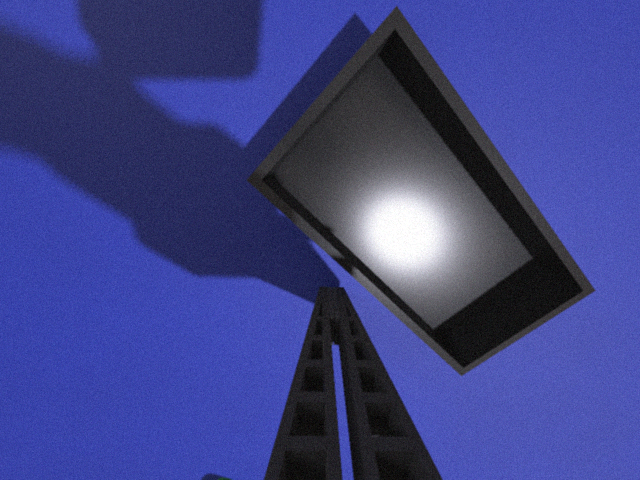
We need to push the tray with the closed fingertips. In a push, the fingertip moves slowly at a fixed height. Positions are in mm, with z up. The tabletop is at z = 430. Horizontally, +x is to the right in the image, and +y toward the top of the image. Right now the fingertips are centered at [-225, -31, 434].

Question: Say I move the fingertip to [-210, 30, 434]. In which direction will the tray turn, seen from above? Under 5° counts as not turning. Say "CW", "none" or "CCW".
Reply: CW

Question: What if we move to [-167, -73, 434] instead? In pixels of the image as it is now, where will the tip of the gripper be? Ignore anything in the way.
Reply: [423, 356]

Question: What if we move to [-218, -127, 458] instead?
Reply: [342, 457]

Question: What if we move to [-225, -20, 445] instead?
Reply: [332, 292]
